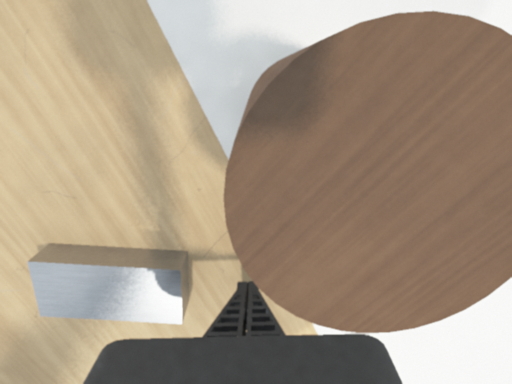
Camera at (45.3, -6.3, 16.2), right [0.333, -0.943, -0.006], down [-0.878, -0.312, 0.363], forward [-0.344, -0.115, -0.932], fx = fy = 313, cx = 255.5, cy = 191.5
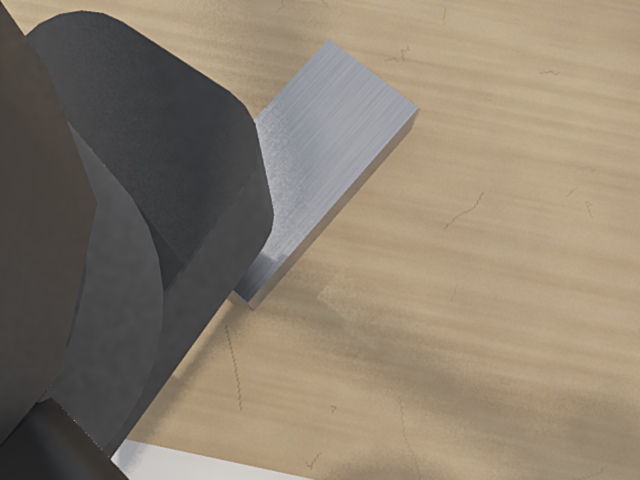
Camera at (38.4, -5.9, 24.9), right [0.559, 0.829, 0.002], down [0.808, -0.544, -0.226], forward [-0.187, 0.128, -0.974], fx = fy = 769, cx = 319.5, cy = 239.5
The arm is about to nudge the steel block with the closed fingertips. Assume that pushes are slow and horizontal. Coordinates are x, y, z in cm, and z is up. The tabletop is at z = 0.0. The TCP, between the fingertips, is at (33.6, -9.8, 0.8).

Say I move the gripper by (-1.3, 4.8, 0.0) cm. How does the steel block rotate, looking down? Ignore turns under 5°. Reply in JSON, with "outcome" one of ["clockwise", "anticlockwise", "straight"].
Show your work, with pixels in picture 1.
The push goes from (248, 289) to (165, 284).
In picture 1, it goes mostly left.
The center of mass is at (115, 283).
The push's line passes through the center of mass.
Pushing left, through the center of mass, slides it with almost no turn.
Answer: {"outcome": "straight"}

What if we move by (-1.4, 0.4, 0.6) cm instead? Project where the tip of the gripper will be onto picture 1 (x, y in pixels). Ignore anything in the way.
(234, 312)

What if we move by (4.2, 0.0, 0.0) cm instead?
(272, 231)

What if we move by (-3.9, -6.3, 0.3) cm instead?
(319, 365)

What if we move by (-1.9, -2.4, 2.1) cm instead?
(276, 351)
